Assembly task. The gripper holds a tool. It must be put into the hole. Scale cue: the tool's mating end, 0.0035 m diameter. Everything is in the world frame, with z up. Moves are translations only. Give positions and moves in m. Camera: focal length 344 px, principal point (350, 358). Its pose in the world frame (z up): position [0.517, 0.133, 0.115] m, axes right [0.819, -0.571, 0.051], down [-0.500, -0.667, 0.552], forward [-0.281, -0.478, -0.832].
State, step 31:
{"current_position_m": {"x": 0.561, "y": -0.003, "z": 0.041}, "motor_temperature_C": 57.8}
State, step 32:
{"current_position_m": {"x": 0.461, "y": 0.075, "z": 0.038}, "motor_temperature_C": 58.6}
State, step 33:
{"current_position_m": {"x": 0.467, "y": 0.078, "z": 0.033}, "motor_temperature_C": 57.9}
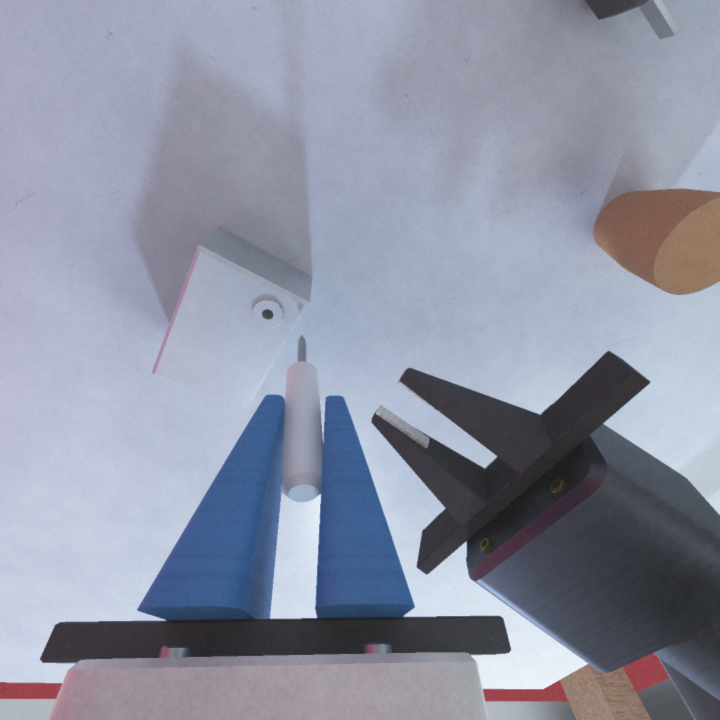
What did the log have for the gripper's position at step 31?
{"x": 0.561, "y": -0.003, "z": 0.041}
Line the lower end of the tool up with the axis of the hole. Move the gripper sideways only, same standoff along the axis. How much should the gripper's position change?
{"x": -0.005, "y": 0.015, "z": 0.000}
